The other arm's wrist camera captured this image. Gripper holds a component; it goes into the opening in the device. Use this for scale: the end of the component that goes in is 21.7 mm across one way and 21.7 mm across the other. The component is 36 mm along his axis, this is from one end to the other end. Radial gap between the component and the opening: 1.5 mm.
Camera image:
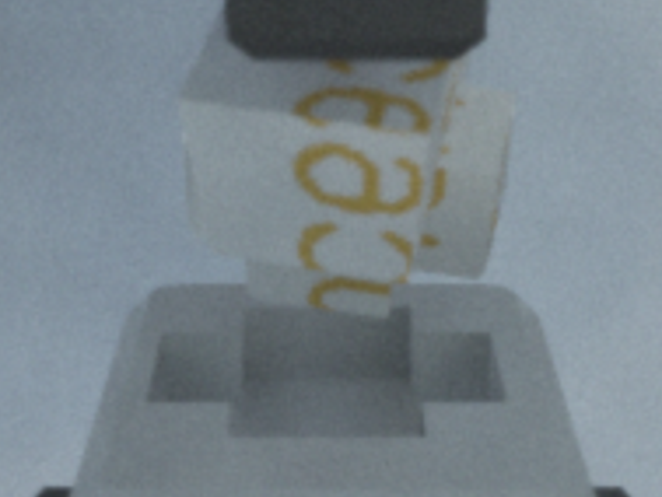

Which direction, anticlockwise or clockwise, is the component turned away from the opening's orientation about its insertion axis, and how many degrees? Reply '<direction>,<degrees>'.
clockwise,12
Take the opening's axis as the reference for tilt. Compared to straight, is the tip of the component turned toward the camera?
No
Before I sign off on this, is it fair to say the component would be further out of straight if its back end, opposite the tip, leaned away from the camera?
No
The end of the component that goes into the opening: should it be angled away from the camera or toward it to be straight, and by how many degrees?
Toward the camera, 21°
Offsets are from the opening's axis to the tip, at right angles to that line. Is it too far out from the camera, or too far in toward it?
Too far out from the camera, 7.8 mm.
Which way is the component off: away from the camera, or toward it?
away
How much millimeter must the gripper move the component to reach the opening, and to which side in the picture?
1.6 mm to the left
